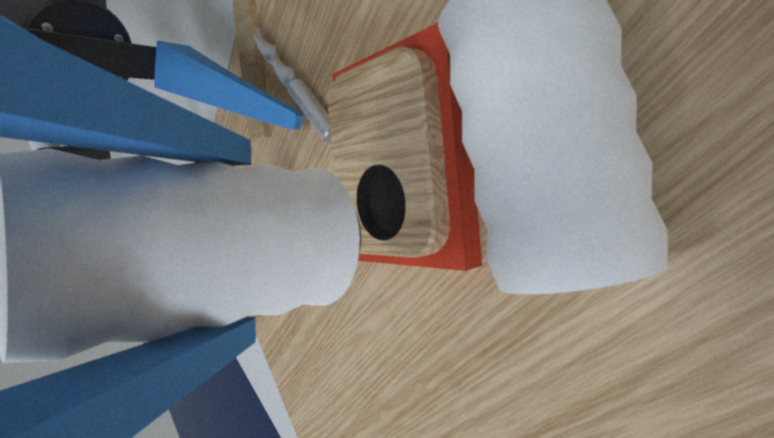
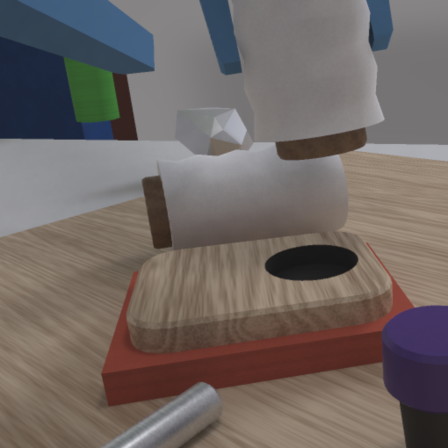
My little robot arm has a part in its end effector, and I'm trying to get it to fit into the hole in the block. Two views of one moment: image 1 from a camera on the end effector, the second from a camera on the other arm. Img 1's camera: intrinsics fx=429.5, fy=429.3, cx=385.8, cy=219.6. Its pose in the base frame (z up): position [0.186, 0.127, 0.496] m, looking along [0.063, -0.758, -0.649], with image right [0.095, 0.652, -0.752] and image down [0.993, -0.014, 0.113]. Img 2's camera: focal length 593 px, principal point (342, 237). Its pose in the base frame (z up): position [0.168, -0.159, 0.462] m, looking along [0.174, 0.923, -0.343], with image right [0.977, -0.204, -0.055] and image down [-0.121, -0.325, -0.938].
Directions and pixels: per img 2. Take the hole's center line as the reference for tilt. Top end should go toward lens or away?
toward

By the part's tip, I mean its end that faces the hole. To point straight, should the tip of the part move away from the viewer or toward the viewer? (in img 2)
away

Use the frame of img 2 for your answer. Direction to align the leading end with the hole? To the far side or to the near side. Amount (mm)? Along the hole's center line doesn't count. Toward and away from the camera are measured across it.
13.9 mm to the near side

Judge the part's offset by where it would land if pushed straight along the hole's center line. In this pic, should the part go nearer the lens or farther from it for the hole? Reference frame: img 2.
Nearer

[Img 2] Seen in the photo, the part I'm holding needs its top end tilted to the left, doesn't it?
No

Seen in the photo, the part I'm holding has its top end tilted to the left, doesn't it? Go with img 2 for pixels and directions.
Yes
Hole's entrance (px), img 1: (379, 202)
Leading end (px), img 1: (332, 235)
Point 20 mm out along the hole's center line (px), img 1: (334, 208)
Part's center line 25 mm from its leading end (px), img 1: (255, 240)
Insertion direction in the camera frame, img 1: [0.75, -0.11, 0.65]
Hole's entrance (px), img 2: (311, 261)
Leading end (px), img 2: (322, 150)
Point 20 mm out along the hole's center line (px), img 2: (306, 197)
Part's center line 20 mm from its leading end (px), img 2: (311, 84)
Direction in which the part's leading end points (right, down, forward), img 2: [0.15, 0.95, 0.28]
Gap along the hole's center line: 30.5 mm
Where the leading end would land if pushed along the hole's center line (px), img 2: (329, 243)
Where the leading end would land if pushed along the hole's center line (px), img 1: (405, 223)
